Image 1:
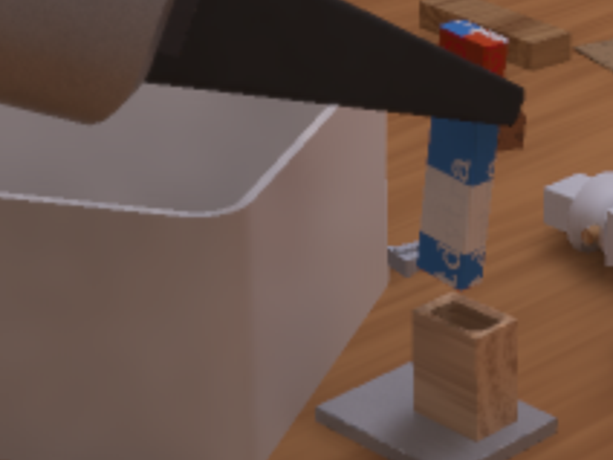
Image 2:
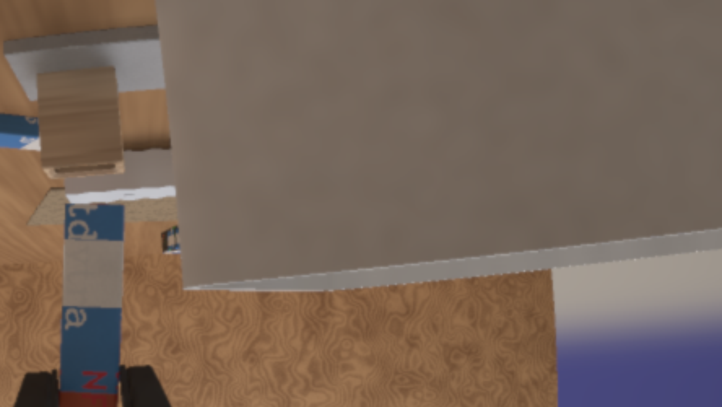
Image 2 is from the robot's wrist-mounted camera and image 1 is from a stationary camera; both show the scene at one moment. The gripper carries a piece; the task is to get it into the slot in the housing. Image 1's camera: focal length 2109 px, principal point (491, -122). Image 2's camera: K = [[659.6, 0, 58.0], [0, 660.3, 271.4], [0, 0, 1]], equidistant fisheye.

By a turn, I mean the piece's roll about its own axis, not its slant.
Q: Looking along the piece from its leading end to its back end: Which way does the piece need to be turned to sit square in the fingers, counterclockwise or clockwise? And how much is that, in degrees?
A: Counterclockwise, 6 deg
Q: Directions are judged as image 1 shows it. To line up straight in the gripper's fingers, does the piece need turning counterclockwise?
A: No
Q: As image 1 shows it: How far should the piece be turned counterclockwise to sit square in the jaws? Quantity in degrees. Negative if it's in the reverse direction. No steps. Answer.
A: -6
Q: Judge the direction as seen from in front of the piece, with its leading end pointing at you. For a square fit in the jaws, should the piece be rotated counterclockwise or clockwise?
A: Counterclockwise
